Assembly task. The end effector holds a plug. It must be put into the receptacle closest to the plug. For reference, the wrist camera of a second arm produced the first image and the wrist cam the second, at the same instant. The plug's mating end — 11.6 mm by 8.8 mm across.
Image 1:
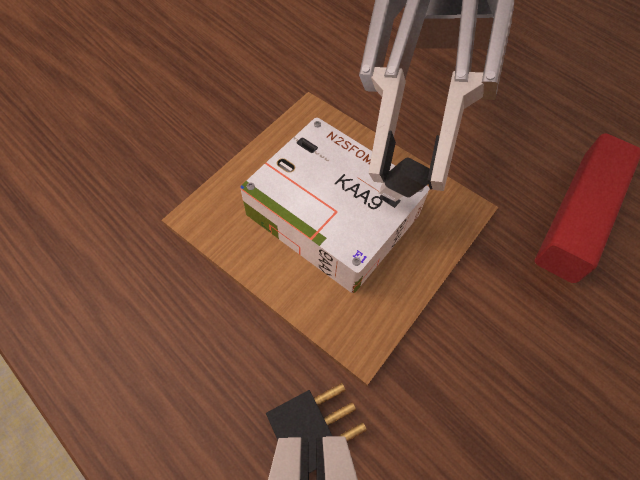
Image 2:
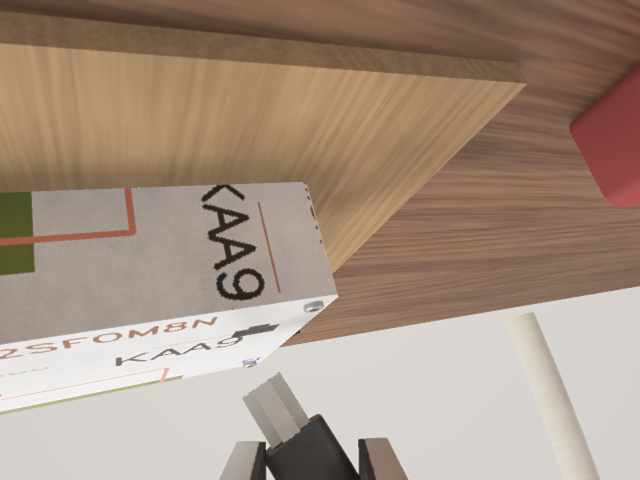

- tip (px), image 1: (388, 193)
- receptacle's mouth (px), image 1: (389, 199)
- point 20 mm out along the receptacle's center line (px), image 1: (395, 180)
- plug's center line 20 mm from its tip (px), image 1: (403, 181)
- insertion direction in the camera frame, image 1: [-0.02, 0.48, 0.88]
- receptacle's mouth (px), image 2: (255, 331)
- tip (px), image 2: (261, 384)
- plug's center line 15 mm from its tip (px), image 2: (291, 434)
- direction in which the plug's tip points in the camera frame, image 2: [-0.55, -0.82, 0.16]
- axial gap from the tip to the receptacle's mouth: 13 mm
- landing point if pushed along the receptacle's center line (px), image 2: (251, 336)
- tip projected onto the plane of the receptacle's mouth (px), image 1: (385, 204)
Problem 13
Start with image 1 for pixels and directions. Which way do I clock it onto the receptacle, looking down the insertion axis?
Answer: Clockwise
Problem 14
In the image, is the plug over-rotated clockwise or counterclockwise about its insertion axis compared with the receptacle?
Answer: counterclockwise
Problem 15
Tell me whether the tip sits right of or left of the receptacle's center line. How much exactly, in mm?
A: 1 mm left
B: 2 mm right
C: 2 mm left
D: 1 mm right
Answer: C
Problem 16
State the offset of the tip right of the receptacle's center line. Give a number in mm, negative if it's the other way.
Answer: -2
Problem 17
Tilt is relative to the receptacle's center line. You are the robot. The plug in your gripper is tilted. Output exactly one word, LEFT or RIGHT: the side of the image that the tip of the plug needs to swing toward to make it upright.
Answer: RIGHT
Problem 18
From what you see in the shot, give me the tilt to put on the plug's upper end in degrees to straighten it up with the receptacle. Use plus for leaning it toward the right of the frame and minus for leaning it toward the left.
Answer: -19°
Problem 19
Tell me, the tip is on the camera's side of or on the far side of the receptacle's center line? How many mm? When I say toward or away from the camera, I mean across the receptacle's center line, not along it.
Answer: 5 mm to the camera's side
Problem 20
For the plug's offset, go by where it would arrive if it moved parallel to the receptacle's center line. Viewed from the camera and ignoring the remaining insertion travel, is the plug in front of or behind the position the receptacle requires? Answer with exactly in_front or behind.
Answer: in_front
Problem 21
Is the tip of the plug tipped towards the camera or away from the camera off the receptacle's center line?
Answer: away
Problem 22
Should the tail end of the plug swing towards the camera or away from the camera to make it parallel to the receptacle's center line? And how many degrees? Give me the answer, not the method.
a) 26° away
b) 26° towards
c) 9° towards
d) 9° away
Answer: d
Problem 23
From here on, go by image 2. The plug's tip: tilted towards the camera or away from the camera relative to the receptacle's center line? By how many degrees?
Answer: 7° towards
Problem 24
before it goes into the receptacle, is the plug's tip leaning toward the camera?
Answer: yes
